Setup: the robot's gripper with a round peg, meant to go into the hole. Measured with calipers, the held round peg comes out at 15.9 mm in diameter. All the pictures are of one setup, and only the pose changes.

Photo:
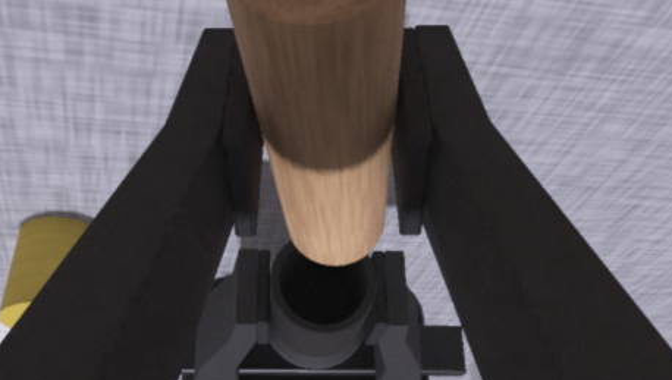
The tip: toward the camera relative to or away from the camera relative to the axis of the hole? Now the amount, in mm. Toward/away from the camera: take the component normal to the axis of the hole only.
away, 2.4 mm

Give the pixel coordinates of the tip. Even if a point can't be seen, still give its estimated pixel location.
[335, 217]

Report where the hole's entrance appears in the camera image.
[323, 279]

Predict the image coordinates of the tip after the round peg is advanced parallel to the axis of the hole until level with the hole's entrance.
[323, 267]

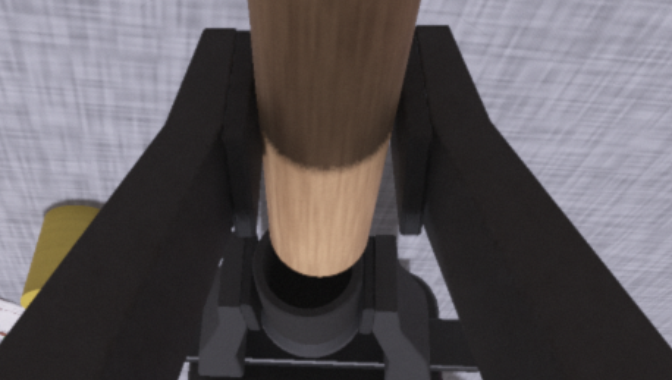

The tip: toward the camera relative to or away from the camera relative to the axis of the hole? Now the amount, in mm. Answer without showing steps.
toward, 1.3 mm

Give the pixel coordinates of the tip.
[319, 228]

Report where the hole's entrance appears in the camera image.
[307, 263]

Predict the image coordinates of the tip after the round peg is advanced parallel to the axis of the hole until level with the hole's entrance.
[321, 269]

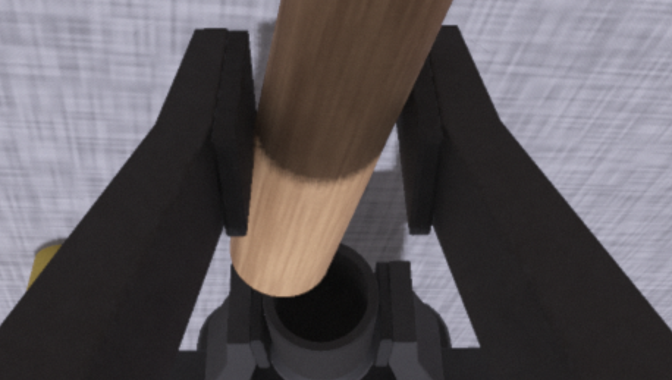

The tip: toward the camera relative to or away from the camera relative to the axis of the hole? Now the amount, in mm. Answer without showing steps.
away, 1.5 mm

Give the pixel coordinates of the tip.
[280, 248]

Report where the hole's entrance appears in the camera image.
[320, 293]

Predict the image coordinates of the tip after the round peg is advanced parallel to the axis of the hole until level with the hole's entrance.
[287, 288]

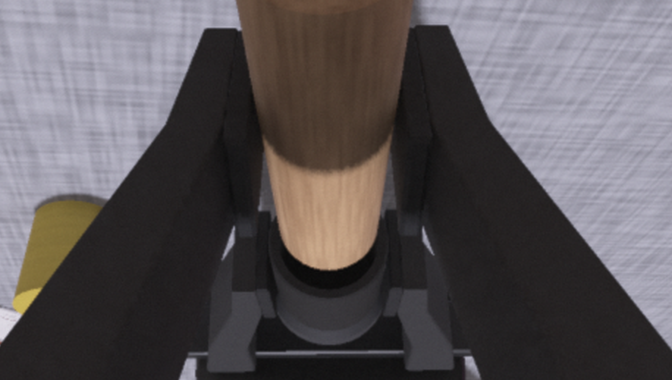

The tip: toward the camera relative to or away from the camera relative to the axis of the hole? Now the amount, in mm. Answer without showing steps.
0.0 mm

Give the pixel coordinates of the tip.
[328, 221]

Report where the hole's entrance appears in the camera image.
[328, 240]

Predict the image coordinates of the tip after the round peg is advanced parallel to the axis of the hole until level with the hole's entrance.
[328, 240]

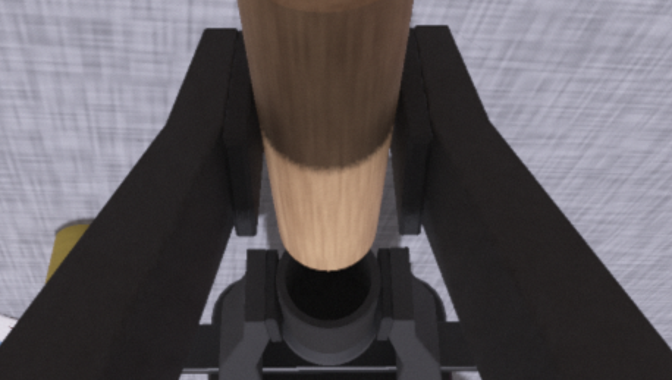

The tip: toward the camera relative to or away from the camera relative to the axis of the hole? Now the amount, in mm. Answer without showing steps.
0.0 mm

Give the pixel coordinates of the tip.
[327, 222]

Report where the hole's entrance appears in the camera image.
[328, 277]

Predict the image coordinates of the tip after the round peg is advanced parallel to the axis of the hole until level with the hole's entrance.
[328, 277]

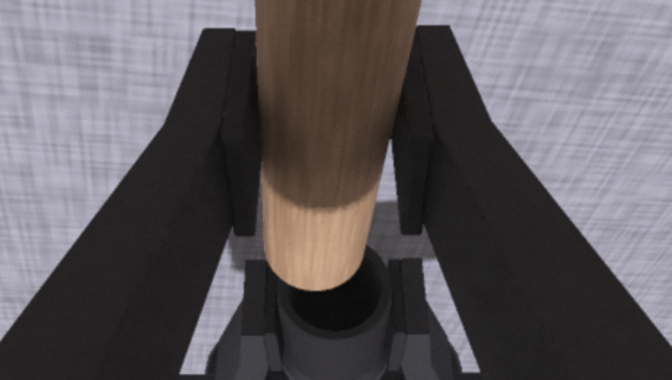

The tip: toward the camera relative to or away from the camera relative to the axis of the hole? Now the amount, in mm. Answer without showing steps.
toward, 1.8 mm

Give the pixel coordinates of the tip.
[314, 242]

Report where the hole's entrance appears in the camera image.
[334, 285]

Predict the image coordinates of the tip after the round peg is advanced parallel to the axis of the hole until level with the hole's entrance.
[316, 295]
